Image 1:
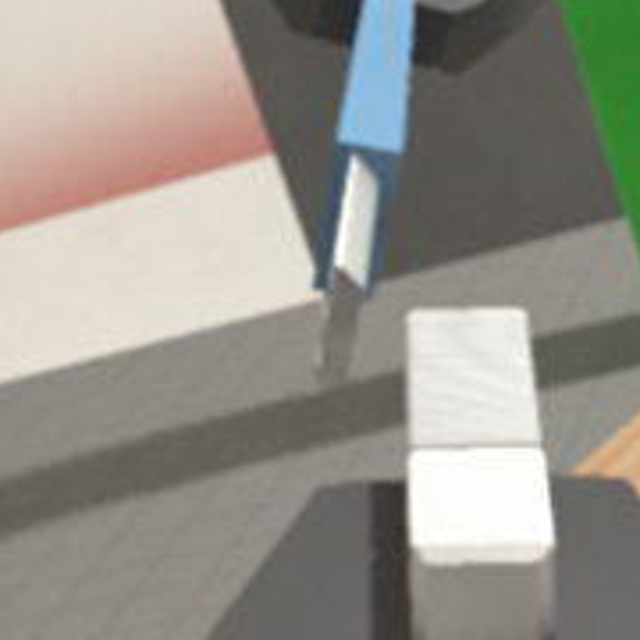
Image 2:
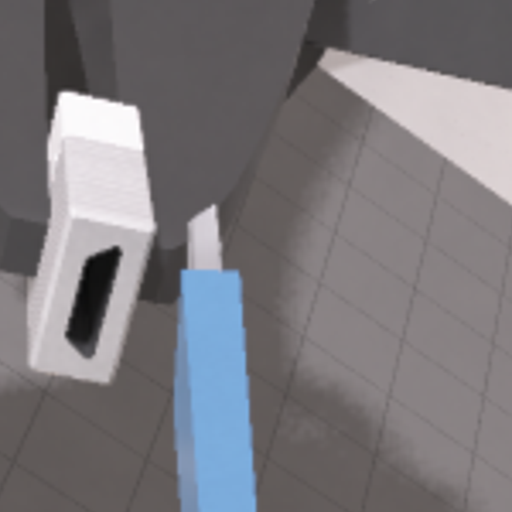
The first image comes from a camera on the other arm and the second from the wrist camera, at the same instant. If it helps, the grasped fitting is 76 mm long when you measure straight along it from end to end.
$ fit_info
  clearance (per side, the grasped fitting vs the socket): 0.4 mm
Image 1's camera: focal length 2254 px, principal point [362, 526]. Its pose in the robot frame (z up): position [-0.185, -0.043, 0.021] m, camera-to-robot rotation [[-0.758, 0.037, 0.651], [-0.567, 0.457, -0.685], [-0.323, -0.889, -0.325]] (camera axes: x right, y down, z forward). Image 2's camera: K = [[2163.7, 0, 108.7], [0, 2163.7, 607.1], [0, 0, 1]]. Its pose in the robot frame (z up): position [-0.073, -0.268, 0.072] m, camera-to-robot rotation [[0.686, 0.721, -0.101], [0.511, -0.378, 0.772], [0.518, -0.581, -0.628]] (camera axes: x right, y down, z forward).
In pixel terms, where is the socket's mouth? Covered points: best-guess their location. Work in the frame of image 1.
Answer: [466, 413]
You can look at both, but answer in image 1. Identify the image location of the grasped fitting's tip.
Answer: [339, 333]
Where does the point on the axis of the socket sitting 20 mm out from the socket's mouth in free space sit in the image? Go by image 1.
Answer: [455, 256]
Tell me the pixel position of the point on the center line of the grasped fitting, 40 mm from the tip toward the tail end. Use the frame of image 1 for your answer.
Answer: [379, 51]
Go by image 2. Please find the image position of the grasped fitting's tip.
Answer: [199, 259]
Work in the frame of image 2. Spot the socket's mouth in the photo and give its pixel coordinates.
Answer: [91, 301]
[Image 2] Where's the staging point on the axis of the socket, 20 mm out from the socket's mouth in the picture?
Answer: [102, 436]
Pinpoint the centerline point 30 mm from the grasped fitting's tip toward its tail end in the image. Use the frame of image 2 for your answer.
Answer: [213, 454]
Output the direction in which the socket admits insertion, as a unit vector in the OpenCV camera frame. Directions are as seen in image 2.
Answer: [-0.04, -0.57, 0.82]
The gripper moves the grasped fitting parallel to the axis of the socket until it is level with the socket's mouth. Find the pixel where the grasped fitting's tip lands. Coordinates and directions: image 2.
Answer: [199, 257]
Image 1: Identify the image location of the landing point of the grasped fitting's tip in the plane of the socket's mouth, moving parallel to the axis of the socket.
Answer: [339, 335]
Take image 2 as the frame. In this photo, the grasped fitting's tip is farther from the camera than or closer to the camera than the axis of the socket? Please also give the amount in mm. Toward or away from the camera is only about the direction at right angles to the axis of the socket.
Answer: closer, 2.3 mm
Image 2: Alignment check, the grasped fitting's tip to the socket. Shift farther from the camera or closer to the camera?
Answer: farther
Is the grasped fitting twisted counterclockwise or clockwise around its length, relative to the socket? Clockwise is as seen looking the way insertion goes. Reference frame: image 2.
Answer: counterclockwise
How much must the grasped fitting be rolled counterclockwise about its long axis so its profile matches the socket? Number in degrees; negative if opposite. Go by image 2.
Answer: -12
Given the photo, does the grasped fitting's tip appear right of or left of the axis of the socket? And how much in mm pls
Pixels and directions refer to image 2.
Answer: right, 8.4 mm
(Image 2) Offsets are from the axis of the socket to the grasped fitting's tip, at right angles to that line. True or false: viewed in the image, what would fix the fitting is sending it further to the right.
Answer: False
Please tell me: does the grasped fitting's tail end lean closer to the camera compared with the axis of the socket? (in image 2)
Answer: yes
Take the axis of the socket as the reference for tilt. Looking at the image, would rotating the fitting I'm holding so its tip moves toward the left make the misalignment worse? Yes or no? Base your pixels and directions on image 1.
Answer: Yes
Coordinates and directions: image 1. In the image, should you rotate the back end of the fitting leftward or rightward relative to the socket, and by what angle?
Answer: Leftward, 3°
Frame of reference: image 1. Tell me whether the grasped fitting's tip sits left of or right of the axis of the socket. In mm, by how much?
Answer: left, 7.0 mm
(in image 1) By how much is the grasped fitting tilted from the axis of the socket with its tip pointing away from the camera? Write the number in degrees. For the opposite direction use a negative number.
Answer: 1
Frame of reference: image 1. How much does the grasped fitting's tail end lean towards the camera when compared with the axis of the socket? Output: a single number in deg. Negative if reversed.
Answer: 1
